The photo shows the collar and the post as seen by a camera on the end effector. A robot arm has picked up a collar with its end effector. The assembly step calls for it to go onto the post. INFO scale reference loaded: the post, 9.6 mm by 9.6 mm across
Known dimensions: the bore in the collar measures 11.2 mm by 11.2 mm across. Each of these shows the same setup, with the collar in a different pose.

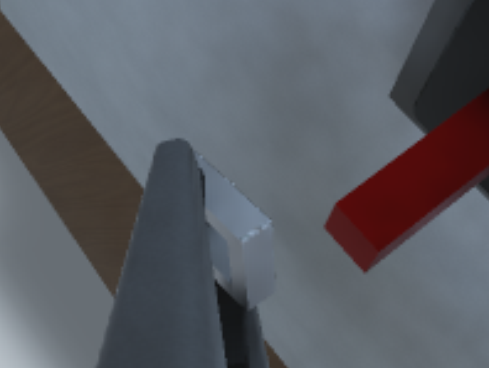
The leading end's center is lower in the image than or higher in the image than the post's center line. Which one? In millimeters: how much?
12.5 mm higher
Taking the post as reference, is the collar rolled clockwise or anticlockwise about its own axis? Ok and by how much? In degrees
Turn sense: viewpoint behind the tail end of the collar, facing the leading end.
17° anticlockwise
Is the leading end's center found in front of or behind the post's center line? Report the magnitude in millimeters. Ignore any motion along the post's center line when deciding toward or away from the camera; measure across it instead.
3.0 mm behind
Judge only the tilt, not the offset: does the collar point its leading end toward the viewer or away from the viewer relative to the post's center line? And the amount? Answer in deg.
3° away
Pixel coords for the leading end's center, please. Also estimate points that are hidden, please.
(235, 221)
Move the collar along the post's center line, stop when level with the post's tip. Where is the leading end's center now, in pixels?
(294, 178)
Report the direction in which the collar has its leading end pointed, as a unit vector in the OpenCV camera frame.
[0.79, -0.52, 0.33]

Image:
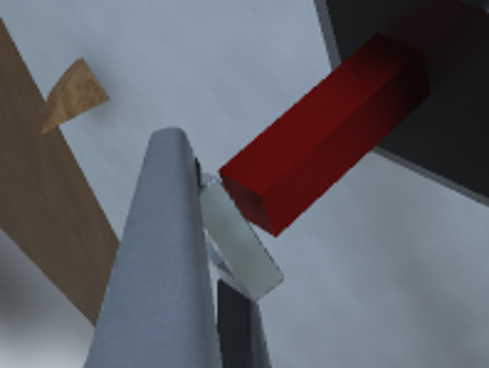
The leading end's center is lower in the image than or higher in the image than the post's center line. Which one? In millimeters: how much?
0.7 mm lower
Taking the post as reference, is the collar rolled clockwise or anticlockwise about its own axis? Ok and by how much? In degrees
32° anticlockwise
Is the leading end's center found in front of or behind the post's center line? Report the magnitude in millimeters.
0.3 mm in front
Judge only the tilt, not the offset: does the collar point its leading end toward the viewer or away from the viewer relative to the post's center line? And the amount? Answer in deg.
9° toward
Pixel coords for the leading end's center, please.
(234, 220)
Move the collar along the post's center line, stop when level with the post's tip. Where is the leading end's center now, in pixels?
(250, 207)
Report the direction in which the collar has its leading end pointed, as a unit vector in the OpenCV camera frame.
[0.80, -0.58, 0.15]

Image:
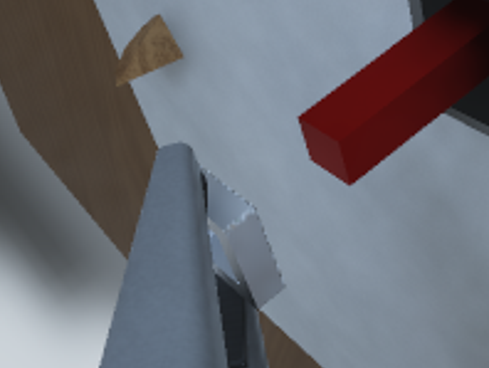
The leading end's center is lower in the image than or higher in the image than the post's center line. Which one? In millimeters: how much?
0.0 mm
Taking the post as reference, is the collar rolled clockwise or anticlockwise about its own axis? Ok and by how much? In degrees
0°
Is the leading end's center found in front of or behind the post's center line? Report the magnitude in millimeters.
0.0 mm
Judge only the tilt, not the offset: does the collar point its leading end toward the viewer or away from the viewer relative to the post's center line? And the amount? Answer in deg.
0°
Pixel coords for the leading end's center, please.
(235, 220)
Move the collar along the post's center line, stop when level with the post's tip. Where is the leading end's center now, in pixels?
(323, 151)
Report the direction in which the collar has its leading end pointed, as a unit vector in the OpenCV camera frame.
[0.77, -0.58, 0.25]

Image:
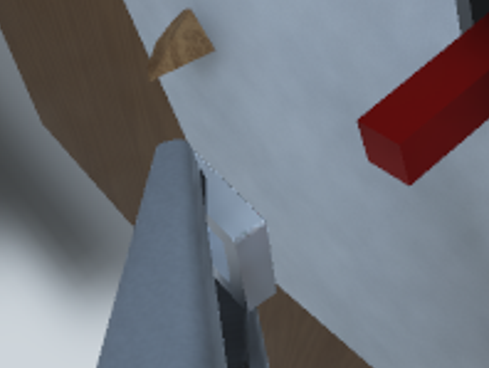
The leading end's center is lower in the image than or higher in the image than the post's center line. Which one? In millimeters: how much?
6.3 mm higher
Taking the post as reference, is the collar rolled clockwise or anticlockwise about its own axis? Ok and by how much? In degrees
9° clockwise
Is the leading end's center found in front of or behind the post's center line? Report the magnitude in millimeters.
2.3 mm in front
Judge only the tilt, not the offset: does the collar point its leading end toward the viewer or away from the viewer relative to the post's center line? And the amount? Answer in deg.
4° away
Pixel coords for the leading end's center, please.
(235, 221)
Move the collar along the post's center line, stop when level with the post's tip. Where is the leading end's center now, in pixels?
(361, 118)
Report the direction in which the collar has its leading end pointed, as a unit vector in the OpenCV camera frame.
[0.81, -0.52, 0.28]

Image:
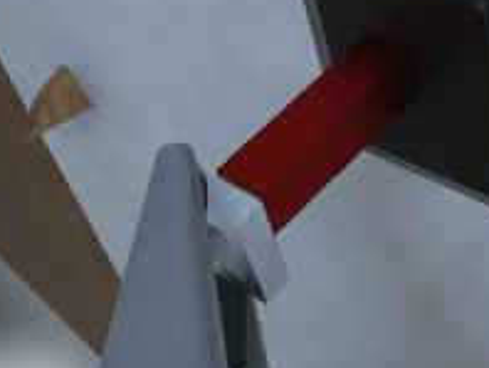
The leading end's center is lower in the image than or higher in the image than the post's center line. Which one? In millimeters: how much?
0.5 mm lower
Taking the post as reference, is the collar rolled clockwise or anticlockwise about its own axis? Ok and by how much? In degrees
0°
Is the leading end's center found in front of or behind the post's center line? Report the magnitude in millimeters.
0.7 mm in front
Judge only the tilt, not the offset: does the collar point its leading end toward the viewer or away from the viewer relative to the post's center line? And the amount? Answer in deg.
0°
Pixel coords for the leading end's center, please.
(234, 217)
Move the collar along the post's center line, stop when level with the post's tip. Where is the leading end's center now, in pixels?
(248, 204)
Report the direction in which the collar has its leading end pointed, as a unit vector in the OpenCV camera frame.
[0.69, -0.64, 0.34]

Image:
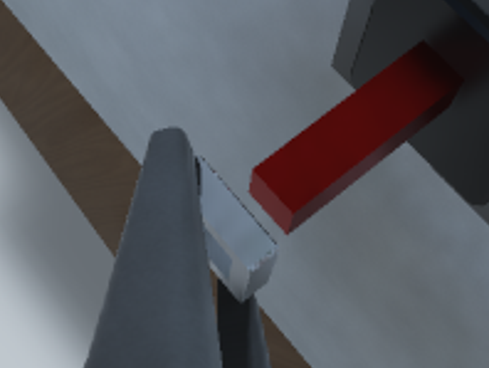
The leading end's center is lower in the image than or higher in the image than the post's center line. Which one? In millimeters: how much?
1.2 mm higher
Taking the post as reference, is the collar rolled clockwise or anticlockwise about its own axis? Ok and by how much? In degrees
2° clockwise
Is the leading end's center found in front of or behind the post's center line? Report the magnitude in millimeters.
4.3 mm in front
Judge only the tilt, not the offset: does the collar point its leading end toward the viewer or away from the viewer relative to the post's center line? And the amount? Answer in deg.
0°
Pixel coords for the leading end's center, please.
(235, 220)
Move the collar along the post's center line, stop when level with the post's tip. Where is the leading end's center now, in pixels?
(271, 192)
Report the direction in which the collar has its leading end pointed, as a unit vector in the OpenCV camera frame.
[0.78, -0.58, 0.25]

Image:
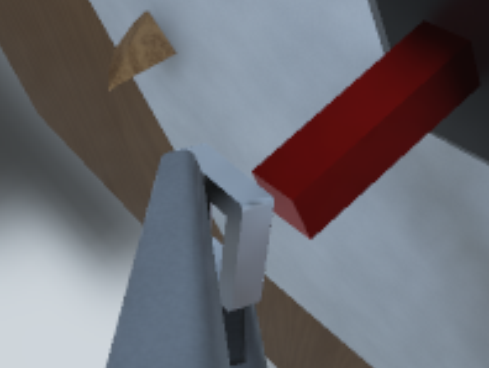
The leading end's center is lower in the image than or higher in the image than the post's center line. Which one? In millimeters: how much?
3.0 mm higher
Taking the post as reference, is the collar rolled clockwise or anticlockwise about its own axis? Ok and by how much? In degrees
0°
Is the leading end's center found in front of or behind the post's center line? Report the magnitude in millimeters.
2.7 mm behind
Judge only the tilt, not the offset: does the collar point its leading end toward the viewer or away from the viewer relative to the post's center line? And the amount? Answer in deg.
23° away
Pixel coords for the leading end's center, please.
(233, 221)
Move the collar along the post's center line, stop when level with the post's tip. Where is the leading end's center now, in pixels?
(264, 193)
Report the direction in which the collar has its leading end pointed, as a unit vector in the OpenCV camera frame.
[0.84, -0.21, 0.50]
